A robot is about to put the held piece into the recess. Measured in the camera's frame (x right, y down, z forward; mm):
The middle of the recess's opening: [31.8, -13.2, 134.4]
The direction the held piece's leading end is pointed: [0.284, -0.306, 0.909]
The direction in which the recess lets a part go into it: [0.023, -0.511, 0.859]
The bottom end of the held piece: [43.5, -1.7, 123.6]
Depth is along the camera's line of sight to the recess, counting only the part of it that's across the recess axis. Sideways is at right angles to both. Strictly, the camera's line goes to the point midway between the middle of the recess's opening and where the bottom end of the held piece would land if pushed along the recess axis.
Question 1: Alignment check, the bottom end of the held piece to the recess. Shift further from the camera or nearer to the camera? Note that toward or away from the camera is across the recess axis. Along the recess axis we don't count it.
Nearer

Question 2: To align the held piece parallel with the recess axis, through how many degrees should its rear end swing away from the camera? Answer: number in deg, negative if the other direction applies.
18

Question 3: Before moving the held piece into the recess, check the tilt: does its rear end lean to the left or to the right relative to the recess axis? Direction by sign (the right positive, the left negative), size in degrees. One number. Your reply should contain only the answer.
-7

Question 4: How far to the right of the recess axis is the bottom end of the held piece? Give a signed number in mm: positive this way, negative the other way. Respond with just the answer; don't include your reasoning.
8
